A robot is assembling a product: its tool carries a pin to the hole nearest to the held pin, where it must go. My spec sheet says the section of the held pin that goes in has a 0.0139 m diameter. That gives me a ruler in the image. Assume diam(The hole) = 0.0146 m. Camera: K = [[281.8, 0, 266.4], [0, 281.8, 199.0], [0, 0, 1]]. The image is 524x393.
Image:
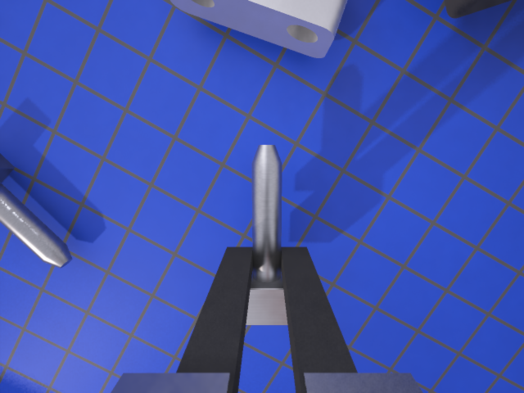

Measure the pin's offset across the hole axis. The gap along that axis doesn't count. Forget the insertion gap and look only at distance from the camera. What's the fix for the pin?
Move it away from the camera.

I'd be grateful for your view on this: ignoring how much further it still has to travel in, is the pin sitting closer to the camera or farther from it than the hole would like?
closer

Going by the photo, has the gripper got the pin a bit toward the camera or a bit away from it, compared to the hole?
A bit toward the camera, 6 mm.

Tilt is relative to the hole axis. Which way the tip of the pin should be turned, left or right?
It should be turned to the right.

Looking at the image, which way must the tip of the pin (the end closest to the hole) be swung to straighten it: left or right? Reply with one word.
right

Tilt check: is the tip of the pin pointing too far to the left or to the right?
left
